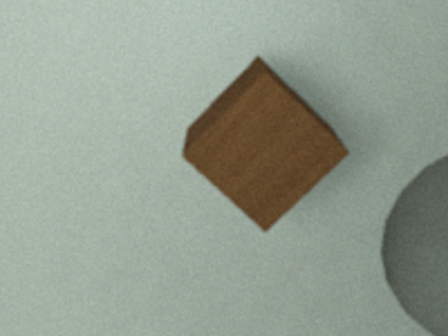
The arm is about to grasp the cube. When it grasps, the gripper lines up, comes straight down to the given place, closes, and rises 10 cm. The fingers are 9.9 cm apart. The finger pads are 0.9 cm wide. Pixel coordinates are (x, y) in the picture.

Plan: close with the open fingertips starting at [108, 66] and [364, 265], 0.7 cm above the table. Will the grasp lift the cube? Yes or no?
Yes
